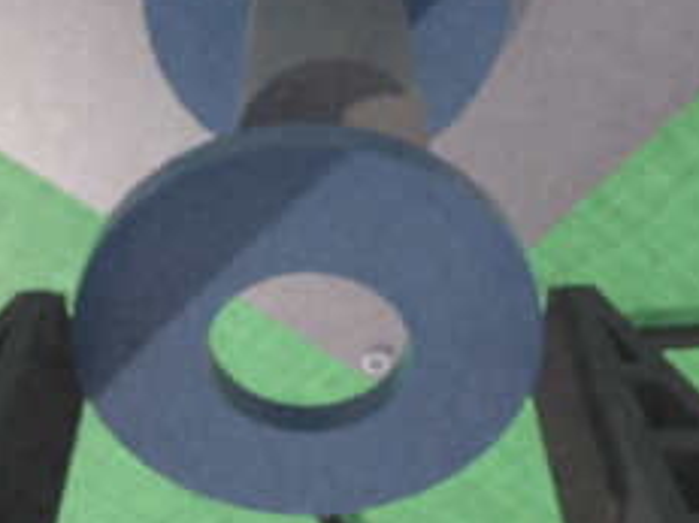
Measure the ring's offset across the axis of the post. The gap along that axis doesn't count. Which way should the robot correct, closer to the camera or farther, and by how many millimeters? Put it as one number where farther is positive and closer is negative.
-17.6 mm
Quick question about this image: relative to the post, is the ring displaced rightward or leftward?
It's displaced leftward.
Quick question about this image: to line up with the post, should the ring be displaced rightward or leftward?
It should be displaced rightward.
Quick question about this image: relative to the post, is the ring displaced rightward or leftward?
It's displaced leftward.
